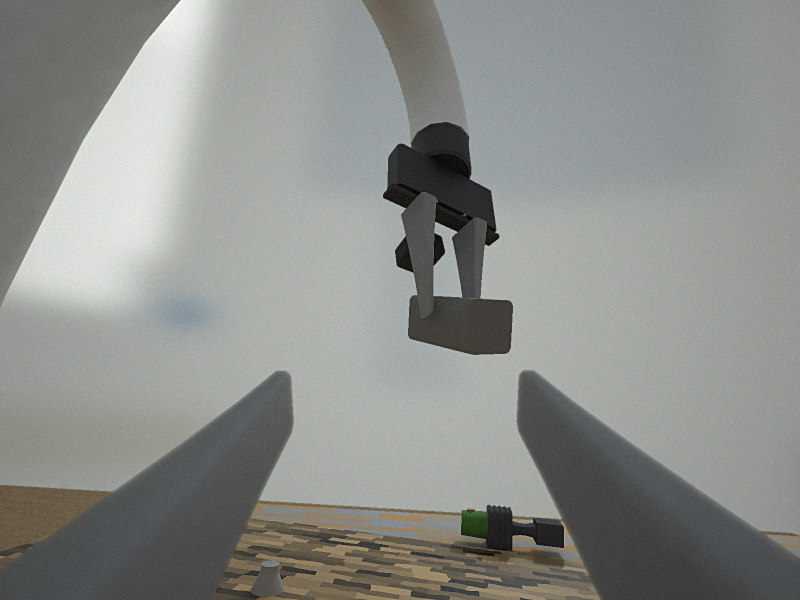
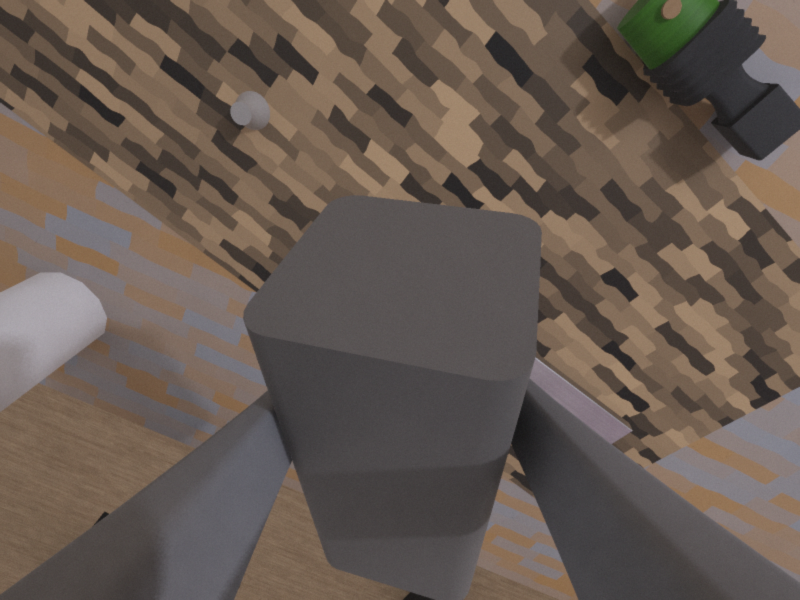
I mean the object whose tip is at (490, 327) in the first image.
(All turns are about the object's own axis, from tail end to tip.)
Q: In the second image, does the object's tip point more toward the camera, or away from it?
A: Away
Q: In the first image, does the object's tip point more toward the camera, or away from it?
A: Toward
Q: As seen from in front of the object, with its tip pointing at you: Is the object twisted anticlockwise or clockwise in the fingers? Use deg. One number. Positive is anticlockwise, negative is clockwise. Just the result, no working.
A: 15
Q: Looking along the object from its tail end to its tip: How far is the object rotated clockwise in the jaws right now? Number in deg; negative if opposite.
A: 15
